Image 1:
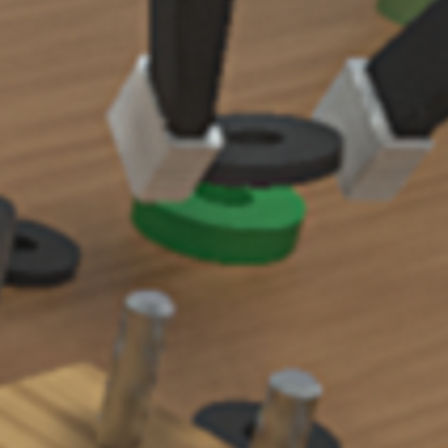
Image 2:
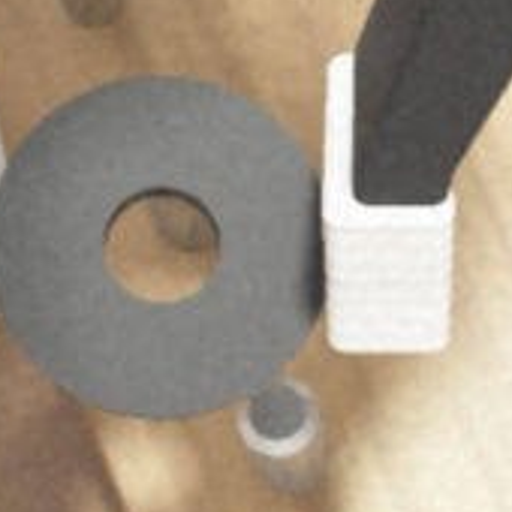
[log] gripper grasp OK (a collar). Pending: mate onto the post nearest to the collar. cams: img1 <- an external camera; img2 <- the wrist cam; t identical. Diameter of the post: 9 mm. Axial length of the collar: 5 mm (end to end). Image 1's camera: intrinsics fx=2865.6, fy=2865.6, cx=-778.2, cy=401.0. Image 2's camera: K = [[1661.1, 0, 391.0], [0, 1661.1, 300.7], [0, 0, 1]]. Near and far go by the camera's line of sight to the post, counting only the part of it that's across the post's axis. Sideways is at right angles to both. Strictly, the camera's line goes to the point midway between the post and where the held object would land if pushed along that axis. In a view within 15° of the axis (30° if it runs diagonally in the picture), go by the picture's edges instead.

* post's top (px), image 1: (152, 298)
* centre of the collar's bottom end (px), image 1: (254, 162)
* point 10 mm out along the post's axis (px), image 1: (164, 250)
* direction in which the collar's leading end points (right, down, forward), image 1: [0.09, 0.92, 0.39]
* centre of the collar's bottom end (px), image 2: (162, 252)
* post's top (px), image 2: (277, 412)
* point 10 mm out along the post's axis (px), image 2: (270, 394)
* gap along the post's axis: 32 mm
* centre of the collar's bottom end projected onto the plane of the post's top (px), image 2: (201, 335)
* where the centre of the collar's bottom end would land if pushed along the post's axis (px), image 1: (213, 318)
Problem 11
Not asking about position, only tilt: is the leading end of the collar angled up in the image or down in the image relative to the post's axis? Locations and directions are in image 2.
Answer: up
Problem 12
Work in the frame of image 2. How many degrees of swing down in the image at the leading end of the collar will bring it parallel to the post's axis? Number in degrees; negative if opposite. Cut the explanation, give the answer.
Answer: 8
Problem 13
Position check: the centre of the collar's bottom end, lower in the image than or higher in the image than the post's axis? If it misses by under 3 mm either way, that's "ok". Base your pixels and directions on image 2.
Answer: higher
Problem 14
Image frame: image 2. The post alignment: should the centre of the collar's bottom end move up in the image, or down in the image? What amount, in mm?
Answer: 9 mm down
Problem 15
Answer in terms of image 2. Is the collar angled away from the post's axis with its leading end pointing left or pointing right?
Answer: left
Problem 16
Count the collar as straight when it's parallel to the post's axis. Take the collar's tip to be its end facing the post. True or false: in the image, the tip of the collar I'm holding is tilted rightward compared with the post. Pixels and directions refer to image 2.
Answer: False
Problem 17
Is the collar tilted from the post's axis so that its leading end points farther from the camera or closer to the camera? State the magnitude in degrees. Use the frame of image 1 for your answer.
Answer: 3° closer
